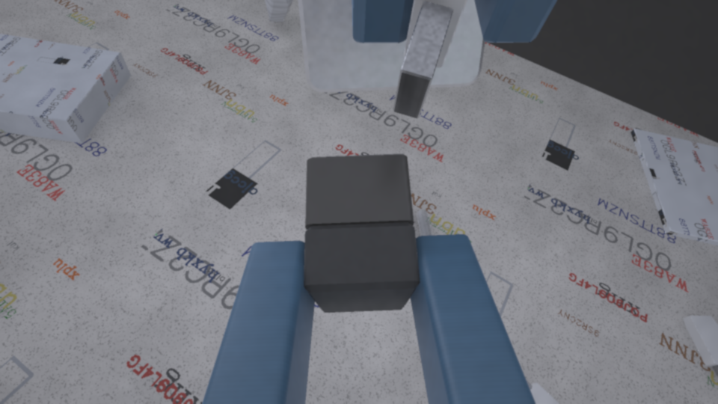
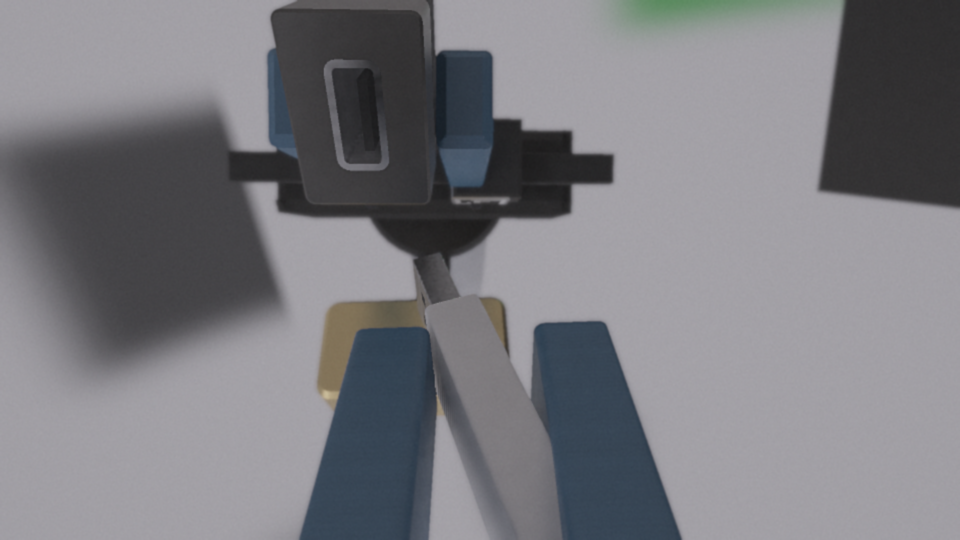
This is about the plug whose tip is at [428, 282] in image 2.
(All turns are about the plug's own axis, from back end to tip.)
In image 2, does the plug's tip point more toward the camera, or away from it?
Away
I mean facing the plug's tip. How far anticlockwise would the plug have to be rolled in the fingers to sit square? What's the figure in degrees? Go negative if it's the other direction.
-2
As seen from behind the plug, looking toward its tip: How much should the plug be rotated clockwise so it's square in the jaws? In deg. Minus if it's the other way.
-2
